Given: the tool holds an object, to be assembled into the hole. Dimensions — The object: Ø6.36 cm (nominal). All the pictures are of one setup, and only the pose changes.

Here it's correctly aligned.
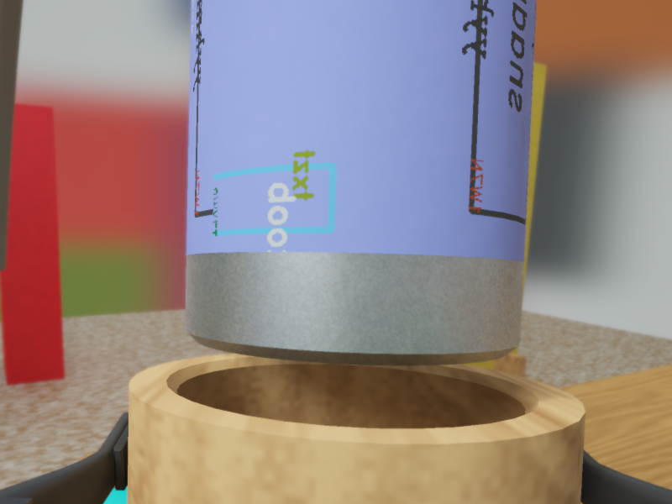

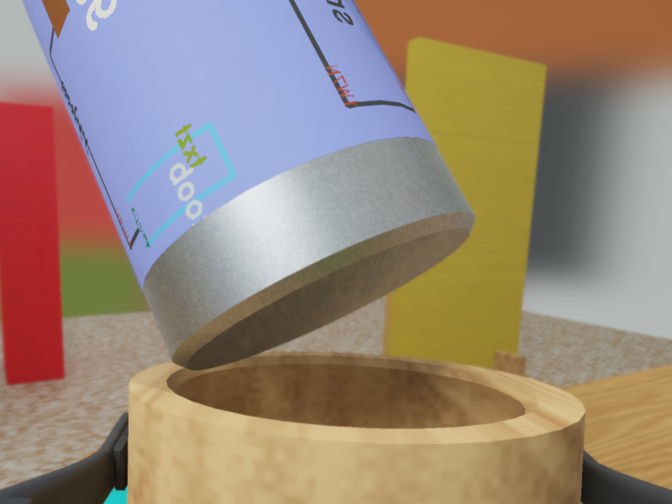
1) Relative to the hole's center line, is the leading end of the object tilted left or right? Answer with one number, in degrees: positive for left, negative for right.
-27

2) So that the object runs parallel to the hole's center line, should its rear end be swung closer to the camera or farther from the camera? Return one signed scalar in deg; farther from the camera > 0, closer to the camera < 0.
-11

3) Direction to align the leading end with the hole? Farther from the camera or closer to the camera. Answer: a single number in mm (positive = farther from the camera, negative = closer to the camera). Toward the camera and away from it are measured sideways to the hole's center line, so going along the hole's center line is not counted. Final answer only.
1.7
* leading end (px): (326, 306)
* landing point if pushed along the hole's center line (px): (324, 380)

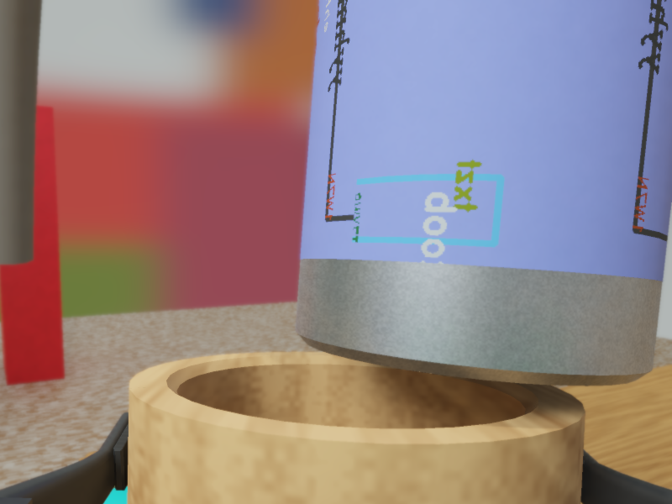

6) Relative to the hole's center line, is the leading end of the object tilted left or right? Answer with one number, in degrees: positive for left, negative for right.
3

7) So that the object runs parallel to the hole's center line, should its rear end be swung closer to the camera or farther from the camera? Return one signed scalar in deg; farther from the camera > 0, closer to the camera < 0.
0
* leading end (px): (455, 352)
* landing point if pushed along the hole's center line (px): (454, 384)

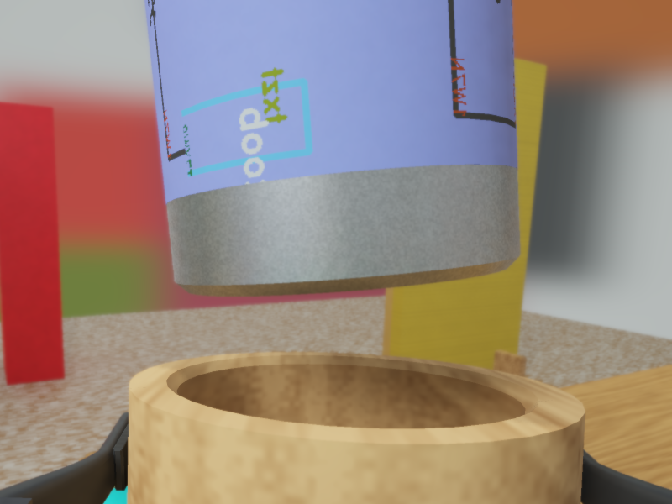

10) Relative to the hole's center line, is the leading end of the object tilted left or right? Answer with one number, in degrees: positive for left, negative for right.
-6

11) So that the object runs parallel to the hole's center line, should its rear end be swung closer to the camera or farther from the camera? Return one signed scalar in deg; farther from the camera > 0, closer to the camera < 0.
5

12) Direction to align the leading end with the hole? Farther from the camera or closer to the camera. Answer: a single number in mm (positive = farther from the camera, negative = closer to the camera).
3.0
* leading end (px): (340, 276)
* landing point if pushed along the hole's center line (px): (337, 382)
